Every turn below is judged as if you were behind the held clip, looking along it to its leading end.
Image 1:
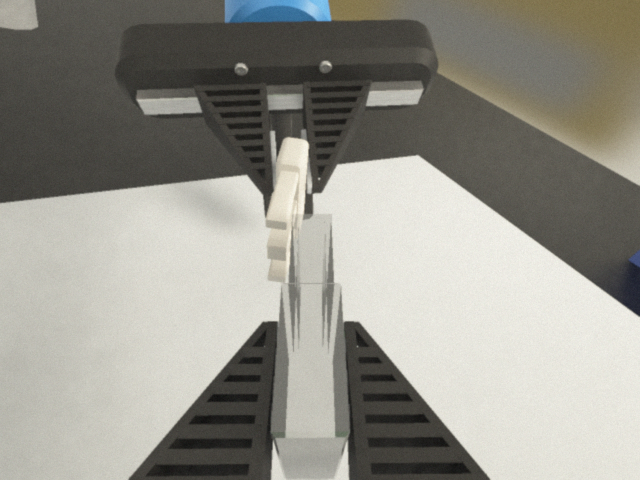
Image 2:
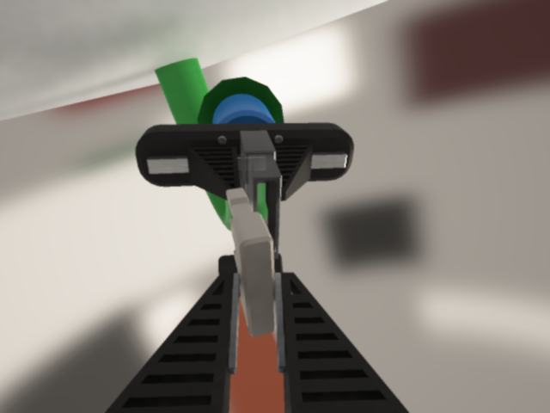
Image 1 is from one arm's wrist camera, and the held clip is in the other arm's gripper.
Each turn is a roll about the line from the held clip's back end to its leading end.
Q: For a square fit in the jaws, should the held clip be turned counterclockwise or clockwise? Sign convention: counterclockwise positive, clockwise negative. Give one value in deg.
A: -4
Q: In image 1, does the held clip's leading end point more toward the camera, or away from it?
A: toward
